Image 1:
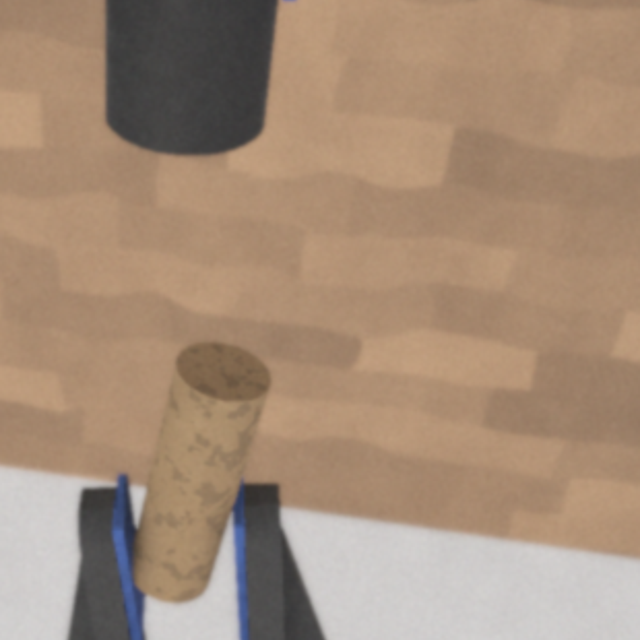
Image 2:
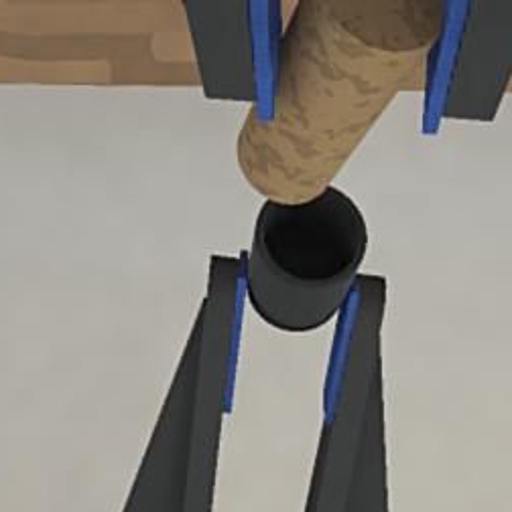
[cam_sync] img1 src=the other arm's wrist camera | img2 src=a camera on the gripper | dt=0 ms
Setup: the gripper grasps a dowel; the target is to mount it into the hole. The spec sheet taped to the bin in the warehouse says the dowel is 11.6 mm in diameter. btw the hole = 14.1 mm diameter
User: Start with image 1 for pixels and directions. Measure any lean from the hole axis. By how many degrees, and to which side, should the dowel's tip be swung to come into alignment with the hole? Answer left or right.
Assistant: 7.7 degrees, left
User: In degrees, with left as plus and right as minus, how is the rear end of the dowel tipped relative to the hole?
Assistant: +7.7°
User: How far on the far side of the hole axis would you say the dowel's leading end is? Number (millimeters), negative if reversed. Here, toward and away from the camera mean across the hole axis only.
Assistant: -3.1
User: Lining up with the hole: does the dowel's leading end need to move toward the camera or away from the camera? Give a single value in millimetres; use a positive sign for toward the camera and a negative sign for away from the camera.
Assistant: -3.1
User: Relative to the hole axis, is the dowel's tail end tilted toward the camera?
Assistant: yes
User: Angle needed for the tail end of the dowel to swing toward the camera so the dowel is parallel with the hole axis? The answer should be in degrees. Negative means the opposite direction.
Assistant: -2.9
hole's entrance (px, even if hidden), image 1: (184, 120)
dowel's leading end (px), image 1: (223, 370)
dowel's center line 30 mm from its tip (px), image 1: (176, 544)
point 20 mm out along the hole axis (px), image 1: (175, 281)
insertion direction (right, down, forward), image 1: [0.04, -0.78, -0.62]
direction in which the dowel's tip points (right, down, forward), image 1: [0.17, -0.80, -0.58]
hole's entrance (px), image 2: (311, 234)
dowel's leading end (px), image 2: (286, 154)
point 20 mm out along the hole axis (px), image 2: (331, 173)
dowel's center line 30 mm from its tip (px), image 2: (367, 16)
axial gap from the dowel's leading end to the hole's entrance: 30.2 mm
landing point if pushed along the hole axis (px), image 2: (265, 250)
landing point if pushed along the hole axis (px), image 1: (247, 138)
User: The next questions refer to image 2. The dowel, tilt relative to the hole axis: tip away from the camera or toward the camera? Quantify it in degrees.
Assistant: away, 1.3°
